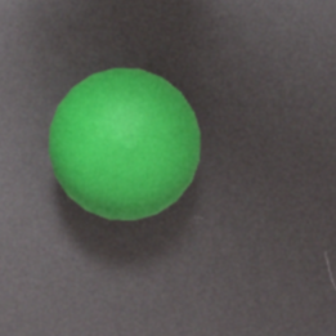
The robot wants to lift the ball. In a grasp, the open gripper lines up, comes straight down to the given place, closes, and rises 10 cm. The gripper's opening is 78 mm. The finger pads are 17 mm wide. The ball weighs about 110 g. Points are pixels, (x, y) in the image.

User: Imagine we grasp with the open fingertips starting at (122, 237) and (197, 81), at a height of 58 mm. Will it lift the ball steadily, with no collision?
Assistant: No
